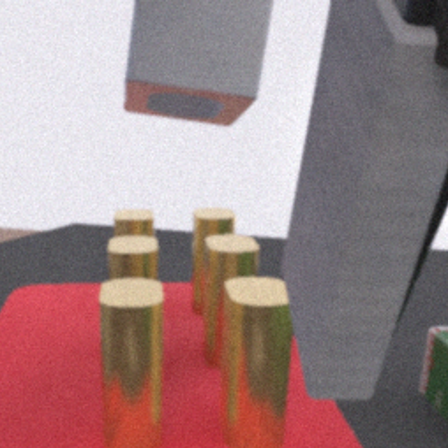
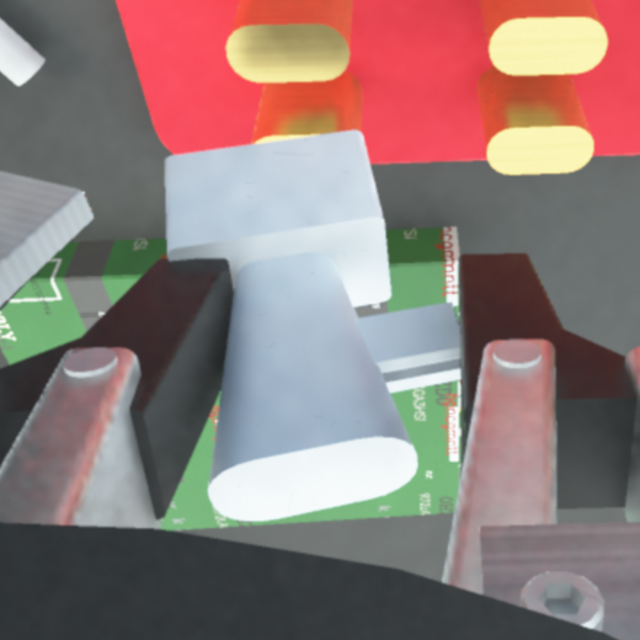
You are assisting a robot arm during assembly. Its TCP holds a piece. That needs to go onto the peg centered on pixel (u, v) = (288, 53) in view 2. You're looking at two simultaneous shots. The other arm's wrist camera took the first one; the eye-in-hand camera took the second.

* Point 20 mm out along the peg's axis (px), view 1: [130, 157]

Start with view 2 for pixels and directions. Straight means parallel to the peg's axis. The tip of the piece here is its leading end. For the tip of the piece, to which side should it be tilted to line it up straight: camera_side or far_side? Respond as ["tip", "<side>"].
["tip", "far_side"]

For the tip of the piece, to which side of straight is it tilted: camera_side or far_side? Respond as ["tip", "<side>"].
["tip", "camera_side"]
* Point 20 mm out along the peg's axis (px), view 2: [277, 116]

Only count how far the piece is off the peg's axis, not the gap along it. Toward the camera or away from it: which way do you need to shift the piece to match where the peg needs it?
Toward
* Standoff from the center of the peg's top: 26.8 mm
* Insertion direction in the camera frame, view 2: [-0.08, -0.70, 0.71]
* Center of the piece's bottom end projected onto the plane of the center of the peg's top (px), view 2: [289, 96]
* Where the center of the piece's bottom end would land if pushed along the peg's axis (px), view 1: [180, 292]

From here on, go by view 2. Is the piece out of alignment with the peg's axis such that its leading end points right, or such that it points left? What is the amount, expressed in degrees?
11 degrees left

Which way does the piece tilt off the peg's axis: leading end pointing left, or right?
Left
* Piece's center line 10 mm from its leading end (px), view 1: [194, 29]
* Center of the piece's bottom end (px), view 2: [274, 187]

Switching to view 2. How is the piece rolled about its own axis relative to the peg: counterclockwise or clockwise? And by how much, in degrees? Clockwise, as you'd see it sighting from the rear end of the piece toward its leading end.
1 degree counterclockwise
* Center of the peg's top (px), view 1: [131, 291]
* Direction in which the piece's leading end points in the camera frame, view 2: [-0.24, -0.78, 0.58]

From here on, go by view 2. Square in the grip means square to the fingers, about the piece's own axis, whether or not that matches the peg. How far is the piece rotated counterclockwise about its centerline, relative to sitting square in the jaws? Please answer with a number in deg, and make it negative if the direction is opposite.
-1
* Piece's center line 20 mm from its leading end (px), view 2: [289, 288]
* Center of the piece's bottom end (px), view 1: [183, 106]
